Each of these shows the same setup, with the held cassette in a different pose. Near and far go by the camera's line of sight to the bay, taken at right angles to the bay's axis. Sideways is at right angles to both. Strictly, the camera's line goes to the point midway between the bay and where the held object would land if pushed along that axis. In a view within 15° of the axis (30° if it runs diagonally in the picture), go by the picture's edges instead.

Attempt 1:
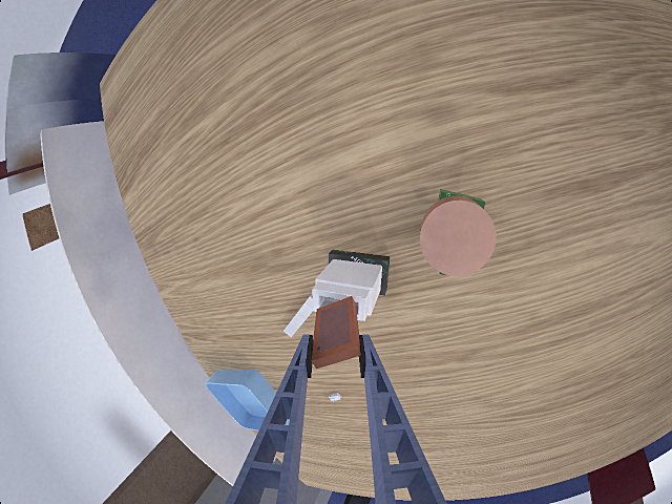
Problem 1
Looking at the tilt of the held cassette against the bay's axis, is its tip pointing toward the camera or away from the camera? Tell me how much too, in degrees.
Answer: away, 9 deg
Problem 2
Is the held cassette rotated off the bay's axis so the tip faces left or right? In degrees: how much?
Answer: left, 17 deg
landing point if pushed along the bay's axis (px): x=338, y=302
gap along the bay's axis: 4.4 mm

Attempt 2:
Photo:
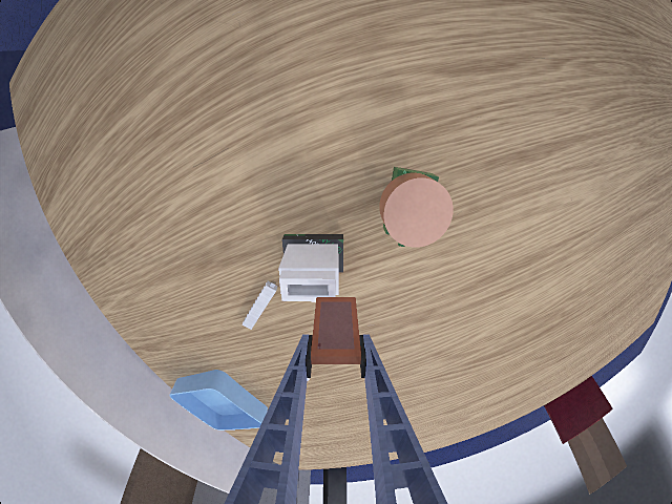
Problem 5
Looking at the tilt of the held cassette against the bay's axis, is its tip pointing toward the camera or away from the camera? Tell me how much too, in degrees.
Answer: 0 deg
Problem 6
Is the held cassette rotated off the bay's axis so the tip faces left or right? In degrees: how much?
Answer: 0 deg
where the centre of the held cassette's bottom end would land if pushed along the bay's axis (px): x=336, y=293
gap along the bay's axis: 8.4 mm

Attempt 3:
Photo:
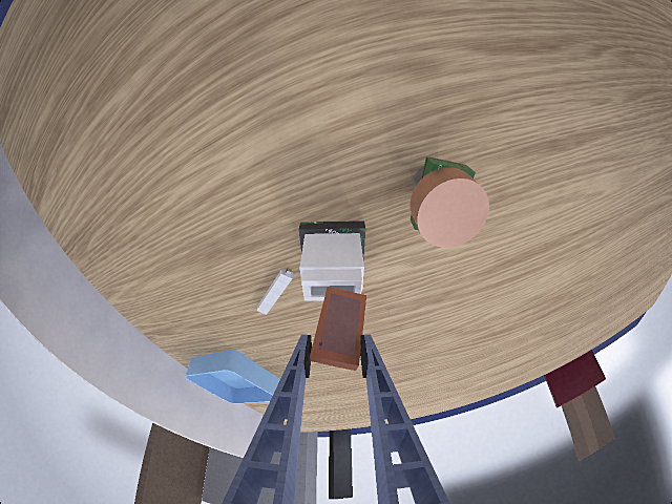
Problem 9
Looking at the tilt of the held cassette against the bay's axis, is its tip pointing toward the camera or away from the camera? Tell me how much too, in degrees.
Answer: 0 deg
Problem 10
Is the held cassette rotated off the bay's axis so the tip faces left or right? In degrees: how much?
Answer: right, 9 deg
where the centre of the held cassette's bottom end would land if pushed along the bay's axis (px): x=345, y=291
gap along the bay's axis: 2.8 mm

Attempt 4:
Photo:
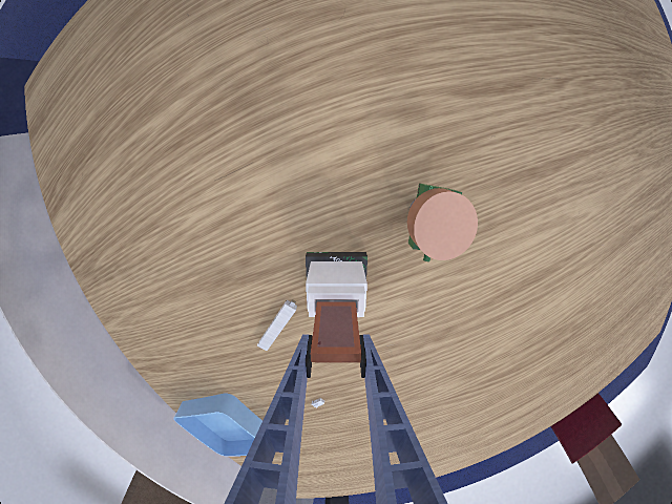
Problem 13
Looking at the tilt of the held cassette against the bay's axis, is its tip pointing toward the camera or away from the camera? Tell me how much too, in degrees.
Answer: 0 deg
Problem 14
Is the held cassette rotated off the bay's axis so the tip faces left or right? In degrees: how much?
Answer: 0 deg
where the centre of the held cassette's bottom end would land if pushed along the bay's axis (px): x=336, y=306
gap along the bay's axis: 0.2 mm
